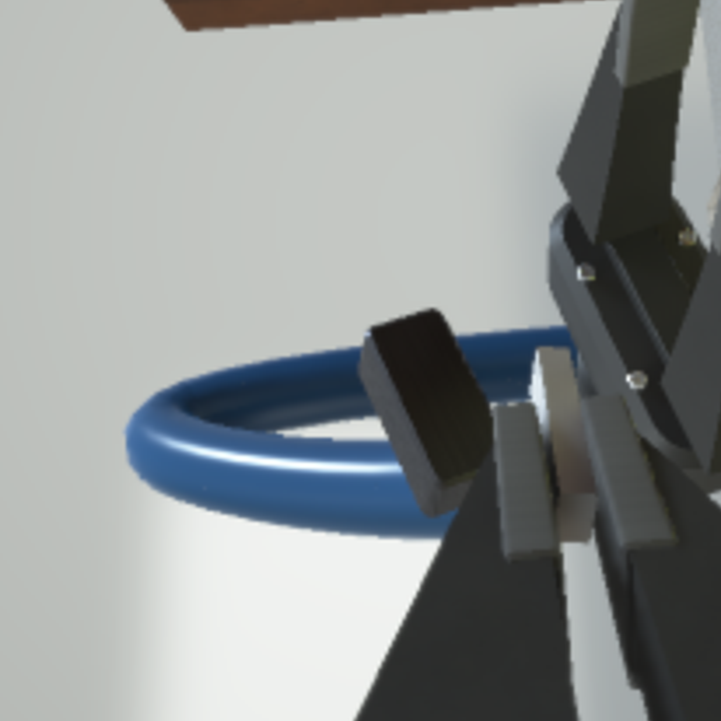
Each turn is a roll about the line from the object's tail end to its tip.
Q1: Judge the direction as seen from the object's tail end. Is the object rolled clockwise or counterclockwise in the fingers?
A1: clockwise

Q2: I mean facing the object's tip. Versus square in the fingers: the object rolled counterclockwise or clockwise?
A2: counterclockwise

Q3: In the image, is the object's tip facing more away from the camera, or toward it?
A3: away
